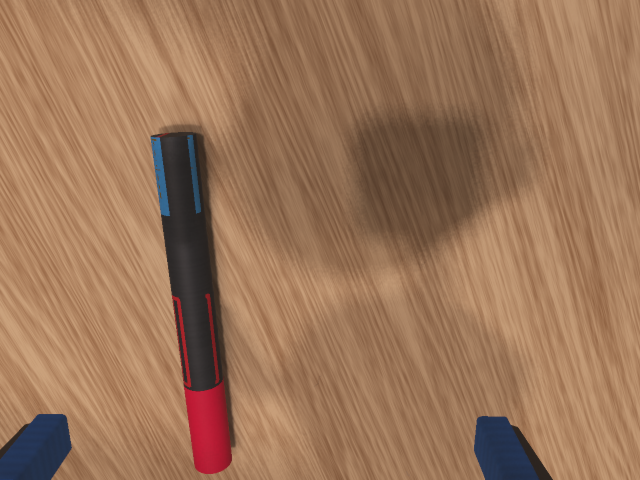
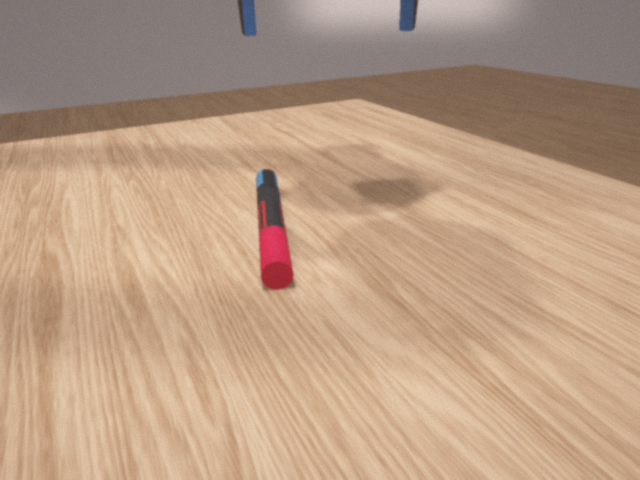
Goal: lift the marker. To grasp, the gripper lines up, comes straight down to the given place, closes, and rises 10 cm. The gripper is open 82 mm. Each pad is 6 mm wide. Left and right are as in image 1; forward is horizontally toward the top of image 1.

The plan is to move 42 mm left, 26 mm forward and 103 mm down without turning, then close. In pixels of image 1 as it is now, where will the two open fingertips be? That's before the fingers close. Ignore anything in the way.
(72, 194) and (293, 194)

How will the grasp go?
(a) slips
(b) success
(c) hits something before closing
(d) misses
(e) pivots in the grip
b
